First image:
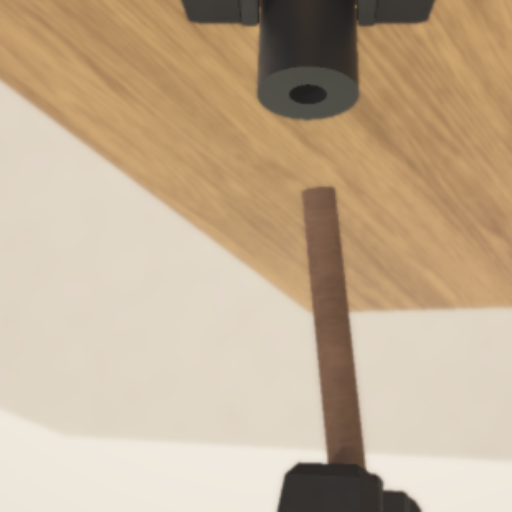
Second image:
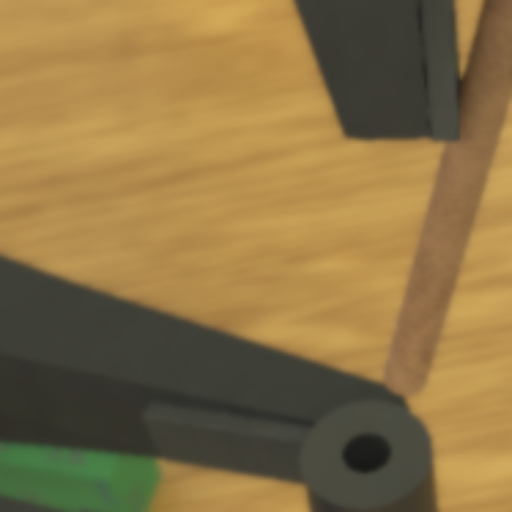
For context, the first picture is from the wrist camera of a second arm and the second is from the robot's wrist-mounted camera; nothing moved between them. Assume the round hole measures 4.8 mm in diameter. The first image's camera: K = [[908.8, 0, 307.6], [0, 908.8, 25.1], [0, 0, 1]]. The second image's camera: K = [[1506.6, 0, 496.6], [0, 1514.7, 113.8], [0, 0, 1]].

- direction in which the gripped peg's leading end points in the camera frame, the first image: [-0.10, -0.92, 0.37]
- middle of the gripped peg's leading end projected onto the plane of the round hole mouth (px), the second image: (412, 453)
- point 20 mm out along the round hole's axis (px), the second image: (347, 310)
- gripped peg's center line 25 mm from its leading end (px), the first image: (341, 411)

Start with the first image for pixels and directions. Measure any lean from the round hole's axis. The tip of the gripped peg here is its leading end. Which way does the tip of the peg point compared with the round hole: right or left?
Left

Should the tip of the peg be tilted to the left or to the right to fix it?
The tip should be tilted to the right.
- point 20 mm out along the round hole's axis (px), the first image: (308, 246)
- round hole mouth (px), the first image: (308, 94)
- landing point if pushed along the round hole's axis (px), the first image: (317, 112)
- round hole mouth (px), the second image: (366, 452)
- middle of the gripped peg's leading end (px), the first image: (318, 190)
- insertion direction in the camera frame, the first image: [0.00, -0.81, 0.58]
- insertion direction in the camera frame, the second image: [0.03, 0.77, 0.63]

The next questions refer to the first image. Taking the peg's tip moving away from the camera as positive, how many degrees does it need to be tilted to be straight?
14°

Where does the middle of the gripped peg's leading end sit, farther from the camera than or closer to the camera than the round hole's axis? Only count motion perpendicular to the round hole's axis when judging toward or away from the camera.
farther
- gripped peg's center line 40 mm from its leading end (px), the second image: (503, 31)
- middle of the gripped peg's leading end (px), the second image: (404, 378)

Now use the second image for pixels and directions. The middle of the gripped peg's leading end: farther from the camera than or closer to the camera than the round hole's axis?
closer

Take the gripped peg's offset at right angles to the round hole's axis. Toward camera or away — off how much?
0.9 mm toward the camera.

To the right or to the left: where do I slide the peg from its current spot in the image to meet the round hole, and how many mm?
To the left, 4.4 mm

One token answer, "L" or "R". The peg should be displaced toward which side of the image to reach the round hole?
L
